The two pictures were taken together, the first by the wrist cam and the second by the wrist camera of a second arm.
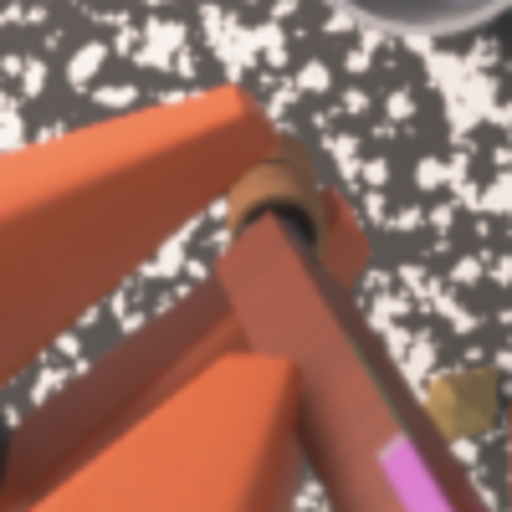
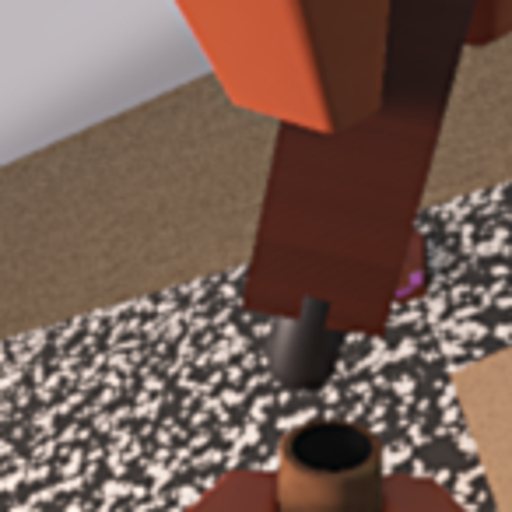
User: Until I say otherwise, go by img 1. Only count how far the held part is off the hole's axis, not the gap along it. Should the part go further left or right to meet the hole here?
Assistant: right

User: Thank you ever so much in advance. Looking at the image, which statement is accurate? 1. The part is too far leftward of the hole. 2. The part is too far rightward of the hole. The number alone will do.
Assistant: 1

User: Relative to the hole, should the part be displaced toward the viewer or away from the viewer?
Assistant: Away from the viewer

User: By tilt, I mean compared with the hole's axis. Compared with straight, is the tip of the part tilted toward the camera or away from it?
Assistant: The tip is tilted 6.3° toward the camera.

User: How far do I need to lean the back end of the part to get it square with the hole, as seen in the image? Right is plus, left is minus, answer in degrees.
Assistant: -12.7°

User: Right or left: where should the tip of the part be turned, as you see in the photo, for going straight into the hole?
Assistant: right

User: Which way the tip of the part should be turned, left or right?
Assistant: It should be turned to the right.
